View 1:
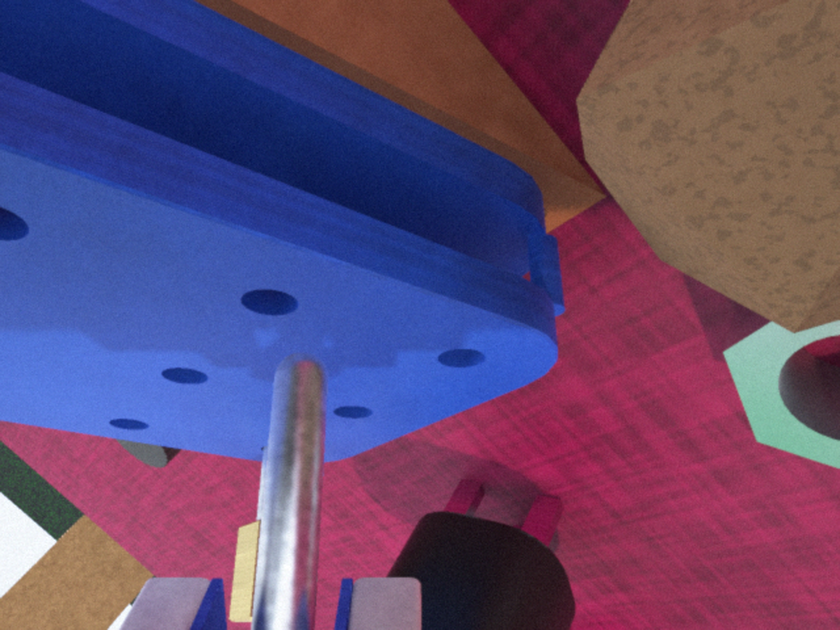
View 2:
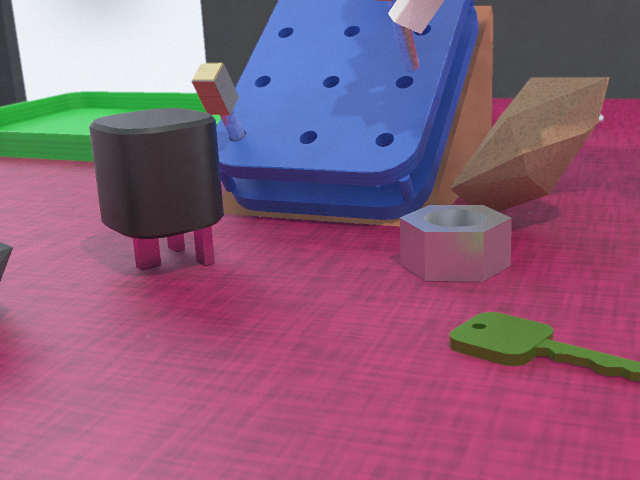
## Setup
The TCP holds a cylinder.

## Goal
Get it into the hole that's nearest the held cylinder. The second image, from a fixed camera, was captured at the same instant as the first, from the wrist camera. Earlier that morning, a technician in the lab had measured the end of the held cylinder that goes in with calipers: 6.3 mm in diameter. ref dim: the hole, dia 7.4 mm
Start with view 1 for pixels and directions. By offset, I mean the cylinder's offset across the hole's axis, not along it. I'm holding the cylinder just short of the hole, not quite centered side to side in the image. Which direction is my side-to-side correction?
Leftward.

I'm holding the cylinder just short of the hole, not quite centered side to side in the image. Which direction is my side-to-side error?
Rightward.

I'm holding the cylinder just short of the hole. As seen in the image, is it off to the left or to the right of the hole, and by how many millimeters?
To the right, 5 mm

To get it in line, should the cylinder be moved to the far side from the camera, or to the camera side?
To the far side from the camera, 4 mm.

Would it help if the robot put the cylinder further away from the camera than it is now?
Yes
